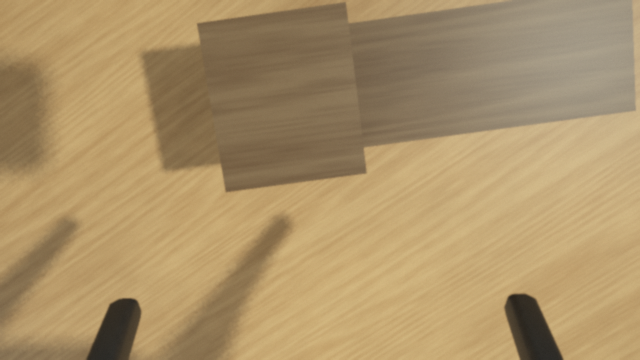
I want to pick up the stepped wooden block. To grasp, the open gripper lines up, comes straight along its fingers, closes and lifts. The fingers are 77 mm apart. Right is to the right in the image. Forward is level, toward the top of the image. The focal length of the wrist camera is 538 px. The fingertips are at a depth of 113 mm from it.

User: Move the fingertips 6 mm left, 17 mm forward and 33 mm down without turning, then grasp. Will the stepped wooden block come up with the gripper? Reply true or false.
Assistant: false
